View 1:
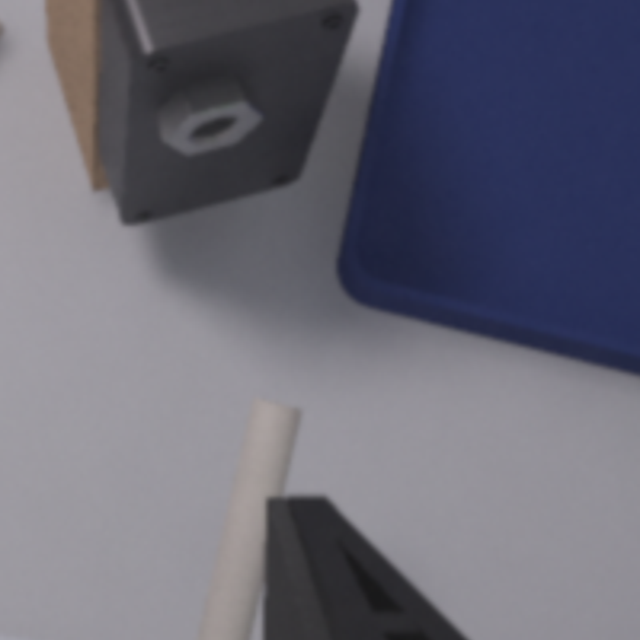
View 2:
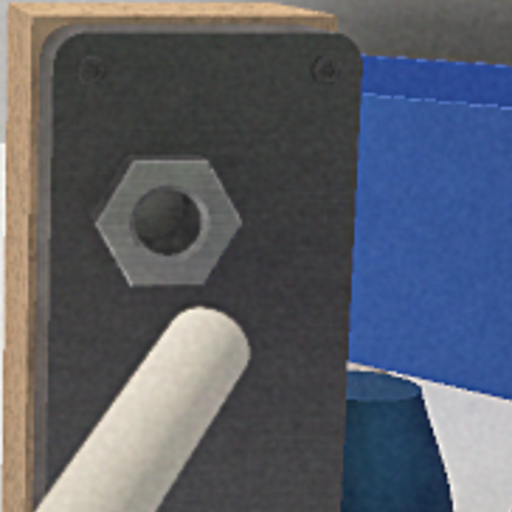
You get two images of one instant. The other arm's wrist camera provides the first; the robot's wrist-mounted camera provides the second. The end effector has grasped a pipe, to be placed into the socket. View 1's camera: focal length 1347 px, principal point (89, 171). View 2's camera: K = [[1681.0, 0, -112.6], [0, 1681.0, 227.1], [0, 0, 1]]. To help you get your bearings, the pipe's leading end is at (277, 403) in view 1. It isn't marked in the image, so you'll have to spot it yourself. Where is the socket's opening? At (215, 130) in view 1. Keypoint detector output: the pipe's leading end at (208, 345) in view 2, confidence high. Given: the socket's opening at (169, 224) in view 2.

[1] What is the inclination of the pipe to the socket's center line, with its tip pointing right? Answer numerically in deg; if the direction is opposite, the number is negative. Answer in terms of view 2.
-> 29
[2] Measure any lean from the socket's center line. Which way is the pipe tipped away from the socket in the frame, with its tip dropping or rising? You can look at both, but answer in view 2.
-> rising
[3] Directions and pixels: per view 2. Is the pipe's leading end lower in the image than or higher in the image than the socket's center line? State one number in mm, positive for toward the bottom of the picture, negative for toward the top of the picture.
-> 4.0
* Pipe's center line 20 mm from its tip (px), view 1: (253, 510)
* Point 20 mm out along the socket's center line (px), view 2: (196, 250)
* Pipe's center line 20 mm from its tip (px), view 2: (144, 439)
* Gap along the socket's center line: 55.3 mm
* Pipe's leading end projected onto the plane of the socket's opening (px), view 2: (131, 251)
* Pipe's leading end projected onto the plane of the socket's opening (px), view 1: (188, 145)
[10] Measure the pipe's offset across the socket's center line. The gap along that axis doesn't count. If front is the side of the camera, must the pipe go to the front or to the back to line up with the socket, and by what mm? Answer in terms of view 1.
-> To the front, 2.7 mm.
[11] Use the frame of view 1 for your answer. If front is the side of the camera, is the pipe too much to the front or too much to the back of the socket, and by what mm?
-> Too much to the back, 2.7 mm.
